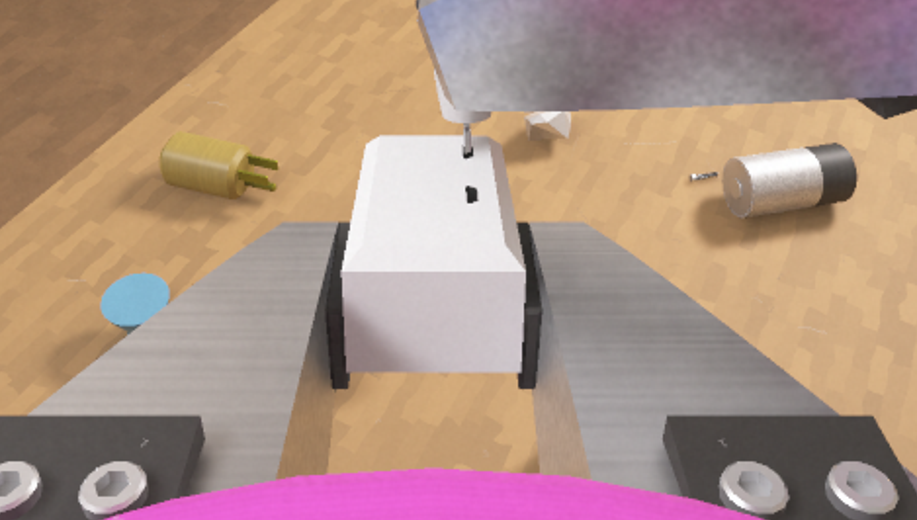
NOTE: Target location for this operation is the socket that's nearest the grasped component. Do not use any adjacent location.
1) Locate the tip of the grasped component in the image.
(467, 147)

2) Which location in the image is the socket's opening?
(467, 151)

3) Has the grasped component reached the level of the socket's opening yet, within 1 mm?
Yes

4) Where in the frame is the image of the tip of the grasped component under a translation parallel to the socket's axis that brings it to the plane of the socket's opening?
(467, 148)

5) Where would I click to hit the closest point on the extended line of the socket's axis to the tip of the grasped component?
(467, 150)

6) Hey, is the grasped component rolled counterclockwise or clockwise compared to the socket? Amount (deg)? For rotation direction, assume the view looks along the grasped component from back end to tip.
Hard to tell from this view: probably between 13° clockwise and 15° counterclockwise. I'd look again from closer, or from another side.

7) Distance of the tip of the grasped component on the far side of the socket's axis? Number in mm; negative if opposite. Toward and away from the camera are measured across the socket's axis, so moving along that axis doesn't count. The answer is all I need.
1.2
